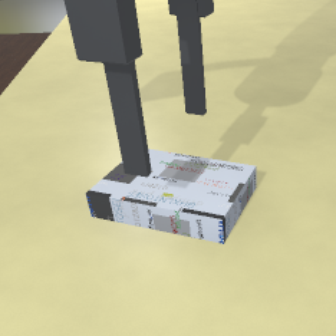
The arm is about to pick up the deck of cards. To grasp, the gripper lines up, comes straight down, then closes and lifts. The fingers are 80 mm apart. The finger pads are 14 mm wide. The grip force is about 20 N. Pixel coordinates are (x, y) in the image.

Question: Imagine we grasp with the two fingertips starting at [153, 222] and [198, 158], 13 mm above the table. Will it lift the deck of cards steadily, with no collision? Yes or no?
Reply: Yes
